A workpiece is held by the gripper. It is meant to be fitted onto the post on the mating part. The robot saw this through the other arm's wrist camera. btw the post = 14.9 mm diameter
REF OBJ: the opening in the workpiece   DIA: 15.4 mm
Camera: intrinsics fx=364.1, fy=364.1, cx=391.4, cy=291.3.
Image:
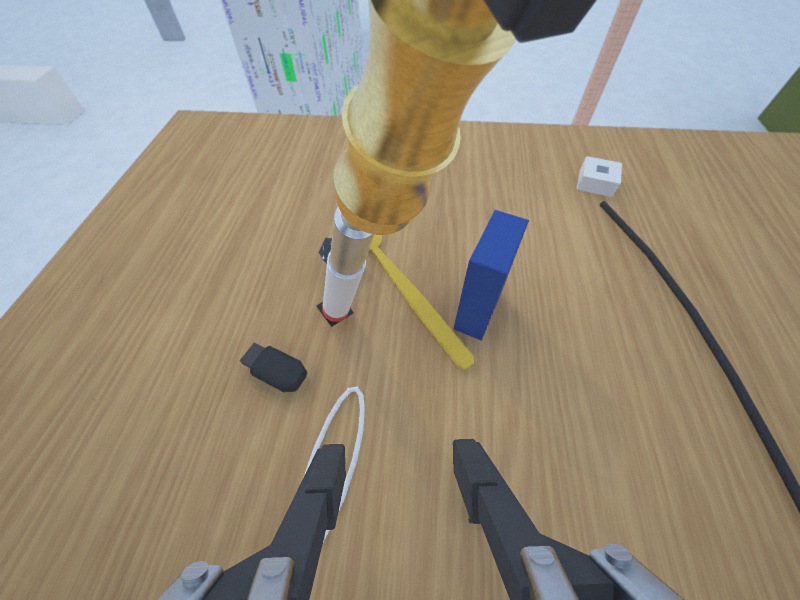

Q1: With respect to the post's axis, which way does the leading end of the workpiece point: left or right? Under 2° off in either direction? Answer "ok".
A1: ok
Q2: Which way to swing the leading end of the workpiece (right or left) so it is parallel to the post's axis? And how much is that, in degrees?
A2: 1° right
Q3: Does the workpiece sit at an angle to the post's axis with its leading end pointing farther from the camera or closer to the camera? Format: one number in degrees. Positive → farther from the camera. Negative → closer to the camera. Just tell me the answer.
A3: -1
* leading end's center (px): [376, 198]
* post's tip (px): [357, 215]
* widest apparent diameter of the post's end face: 33 px
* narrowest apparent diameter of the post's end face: 29 px
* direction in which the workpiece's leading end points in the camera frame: [-0.23, 0.30, 0.93]
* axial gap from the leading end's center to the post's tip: 12.2 mm
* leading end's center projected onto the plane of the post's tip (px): [370, 218]
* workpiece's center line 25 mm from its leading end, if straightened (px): [393, 143]
